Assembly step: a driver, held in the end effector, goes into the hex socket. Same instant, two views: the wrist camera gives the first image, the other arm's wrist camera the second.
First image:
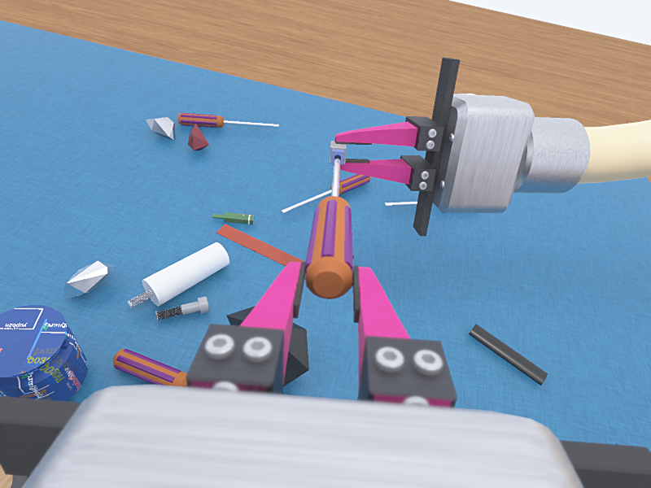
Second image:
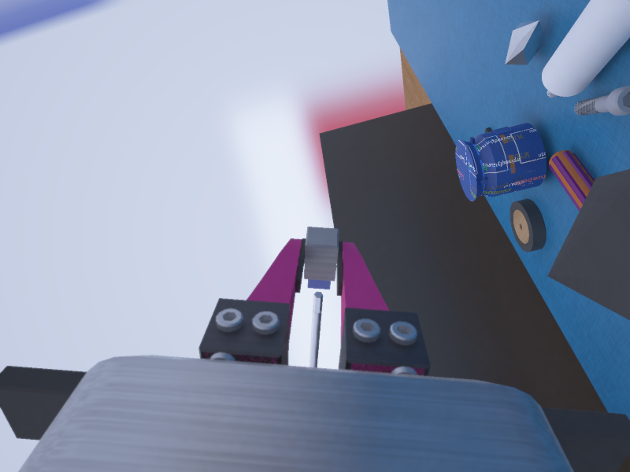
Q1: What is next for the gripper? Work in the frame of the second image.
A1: It's lined up and straight, so slide it straight in.
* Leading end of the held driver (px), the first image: [337, 161]
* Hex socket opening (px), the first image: [337, 158]
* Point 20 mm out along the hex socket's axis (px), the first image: [336, 166]
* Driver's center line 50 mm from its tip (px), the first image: [335, 186]
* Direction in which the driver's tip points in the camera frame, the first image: [0.05, -0.46, 0.88]
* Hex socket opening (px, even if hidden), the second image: [319, 281]
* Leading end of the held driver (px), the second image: [318, 294]
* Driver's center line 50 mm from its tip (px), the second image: [313, 361]
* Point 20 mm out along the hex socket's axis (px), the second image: [317, 313]
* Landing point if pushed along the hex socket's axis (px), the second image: [319, 281]
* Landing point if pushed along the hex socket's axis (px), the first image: [337, 158]
